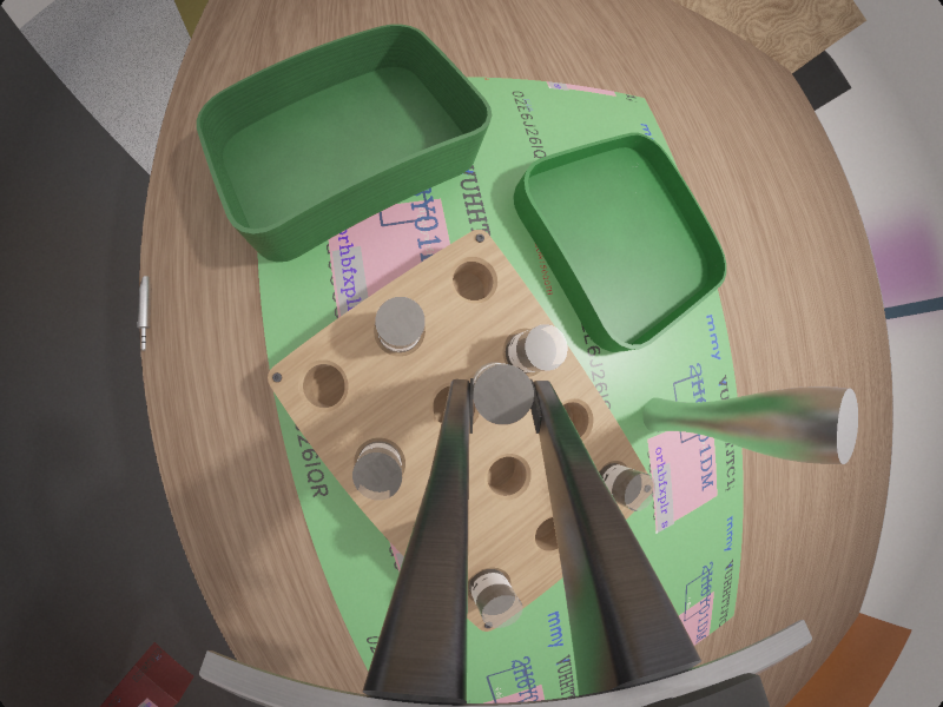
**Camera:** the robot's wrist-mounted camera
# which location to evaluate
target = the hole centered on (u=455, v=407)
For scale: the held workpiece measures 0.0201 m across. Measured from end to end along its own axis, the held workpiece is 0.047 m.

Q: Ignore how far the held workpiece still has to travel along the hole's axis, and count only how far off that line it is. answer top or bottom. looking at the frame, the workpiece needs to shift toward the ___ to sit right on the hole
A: bottom
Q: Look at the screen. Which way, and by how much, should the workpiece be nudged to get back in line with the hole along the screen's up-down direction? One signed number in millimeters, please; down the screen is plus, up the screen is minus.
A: +10.8 mm
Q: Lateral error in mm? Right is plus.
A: 16.4 mm
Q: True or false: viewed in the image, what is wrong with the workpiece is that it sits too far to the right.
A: True
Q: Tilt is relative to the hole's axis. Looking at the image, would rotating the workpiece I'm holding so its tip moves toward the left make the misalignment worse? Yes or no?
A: No
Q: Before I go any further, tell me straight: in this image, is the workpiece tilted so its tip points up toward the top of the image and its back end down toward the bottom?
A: Yes
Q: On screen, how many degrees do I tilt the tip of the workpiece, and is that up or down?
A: 5°, down
